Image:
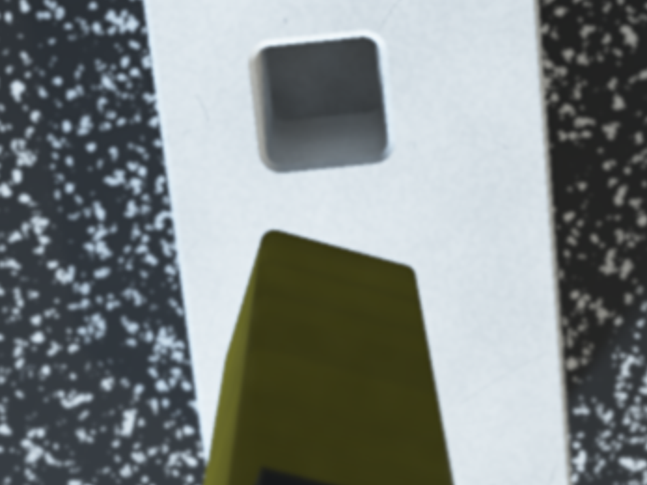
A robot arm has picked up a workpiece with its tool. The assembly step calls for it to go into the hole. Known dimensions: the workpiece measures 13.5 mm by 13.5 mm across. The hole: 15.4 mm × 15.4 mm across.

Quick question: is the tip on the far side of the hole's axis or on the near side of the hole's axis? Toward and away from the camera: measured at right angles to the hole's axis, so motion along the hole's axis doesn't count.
Far side

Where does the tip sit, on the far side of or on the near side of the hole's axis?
Far side

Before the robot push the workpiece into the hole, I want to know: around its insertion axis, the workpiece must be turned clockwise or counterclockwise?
Counterclockwise

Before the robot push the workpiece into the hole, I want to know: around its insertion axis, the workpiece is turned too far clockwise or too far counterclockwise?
Too far clockwise

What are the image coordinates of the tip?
(319, 319)

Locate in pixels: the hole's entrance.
(322, 102)

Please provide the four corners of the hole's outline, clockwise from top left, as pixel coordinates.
(252, 48), (379, 35), (390, 156), (266, 169)

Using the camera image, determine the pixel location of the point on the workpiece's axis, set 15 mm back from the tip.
(319, 416)

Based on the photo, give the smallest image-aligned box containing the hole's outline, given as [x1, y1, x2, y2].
[252, 35, 390, 169]

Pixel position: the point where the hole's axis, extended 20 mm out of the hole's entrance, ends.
(322, 155)

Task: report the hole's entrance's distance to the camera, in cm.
14.4 cm

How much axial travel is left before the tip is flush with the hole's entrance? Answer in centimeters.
4.6 cm

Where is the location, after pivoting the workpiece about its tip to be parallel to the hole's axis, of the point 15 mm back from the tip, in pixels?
(319, 416)

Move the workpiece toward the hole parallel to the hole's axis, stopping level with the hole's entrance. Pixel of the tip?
(321, 146)
